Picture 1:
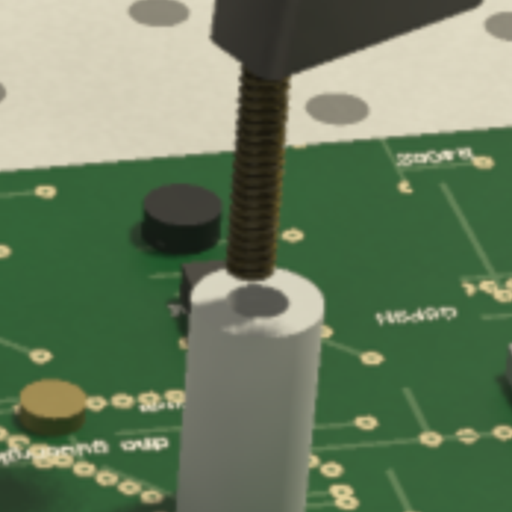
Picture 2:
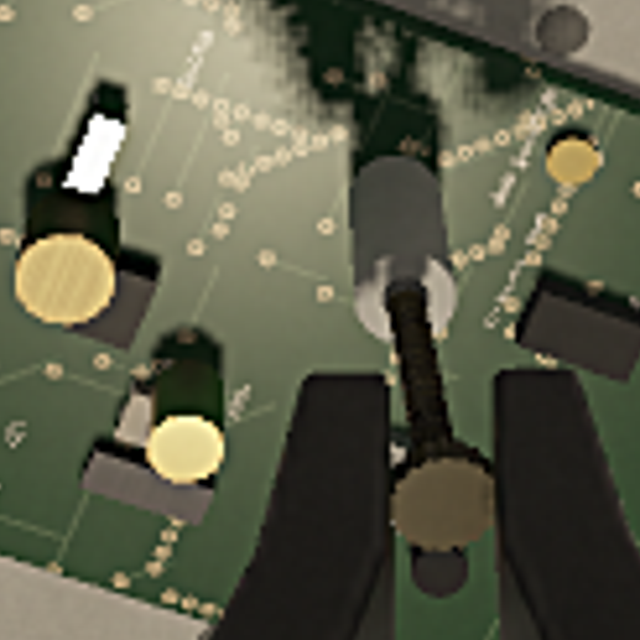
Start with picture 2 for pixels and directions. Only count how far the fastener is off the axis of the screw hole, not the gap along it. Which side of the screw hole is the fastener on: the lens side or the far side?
the lens side
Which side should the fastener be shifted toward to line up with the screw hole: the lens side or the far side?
the far side
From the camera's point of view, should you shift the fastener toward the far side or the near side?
The far side
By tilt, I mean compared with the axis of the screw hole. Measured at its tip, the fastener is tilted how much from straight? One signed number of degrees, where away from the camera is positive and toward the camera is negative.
-2°
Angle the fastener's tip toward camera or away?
away
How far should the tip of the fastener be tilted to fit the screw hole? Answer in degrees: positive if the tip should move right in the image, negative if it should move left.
+3°
